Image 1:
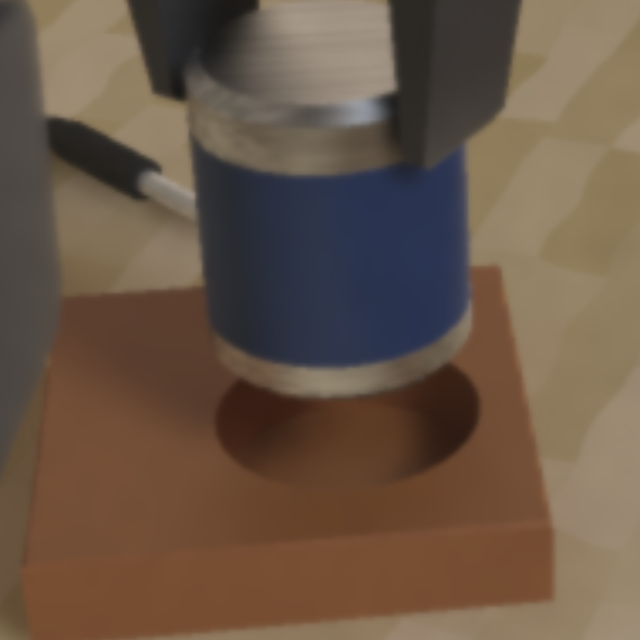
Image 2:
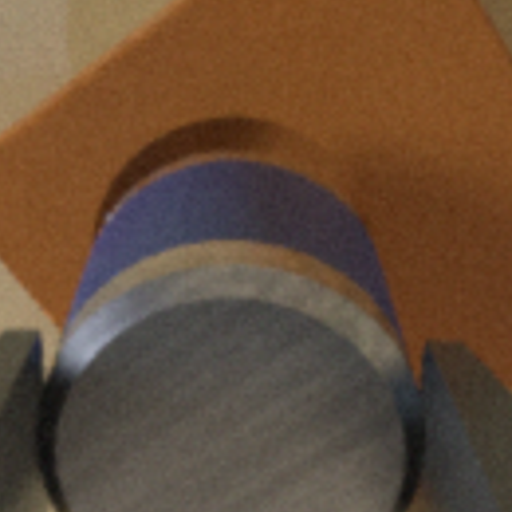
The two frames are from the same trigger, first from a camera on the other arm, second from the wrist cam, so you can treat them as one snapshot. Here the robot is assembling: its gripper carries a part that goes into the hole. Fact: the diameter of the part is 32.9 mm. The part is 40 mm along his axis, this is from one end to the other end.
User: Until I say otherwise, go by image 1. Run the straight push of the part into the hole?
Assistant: Yes. It's lined up and straight, so push it straight in.
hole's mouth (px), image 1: (348, 411)
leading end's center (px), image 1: (341, 336)
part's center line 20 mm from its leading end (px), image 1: (332, 198)
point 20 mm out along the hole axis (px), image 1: (339, 277)
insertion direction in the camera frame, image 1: [0.00, 0.88, 0.48]
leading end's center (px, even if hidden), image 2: (234, 292)
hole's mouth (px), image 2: (232, 259)
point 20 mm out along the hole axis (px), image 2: (231, 320)
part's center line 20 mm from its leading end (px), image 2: (232, 363)
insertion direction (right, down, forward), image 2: [0.01, -0.46, 0.89]
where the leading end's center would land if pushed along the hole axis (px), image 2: (234, 259)
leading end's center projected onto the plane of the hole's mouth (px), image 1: (346, 411)
